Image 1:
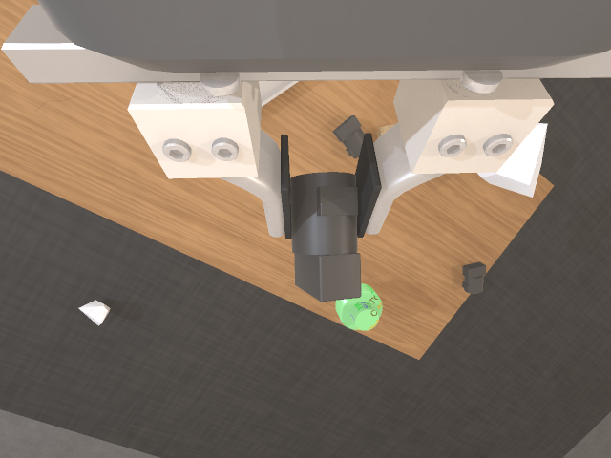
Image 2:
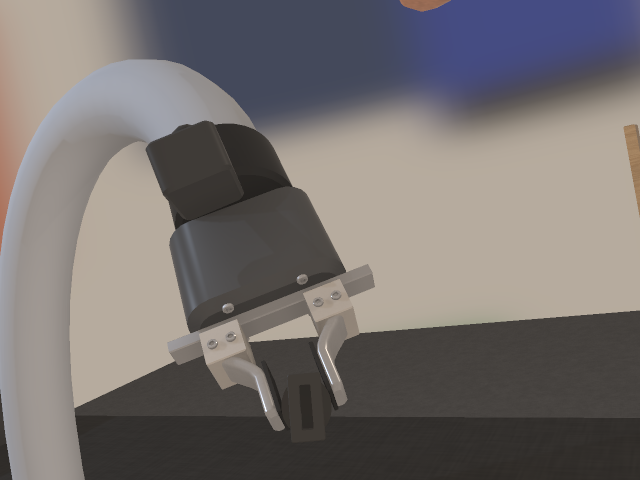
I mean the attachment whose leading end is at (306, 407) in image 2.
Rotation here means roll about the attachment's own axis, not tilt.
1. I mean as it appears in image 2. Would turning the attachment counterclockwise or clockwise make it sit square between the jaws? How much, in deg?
Counterclockwise, 17 degrees
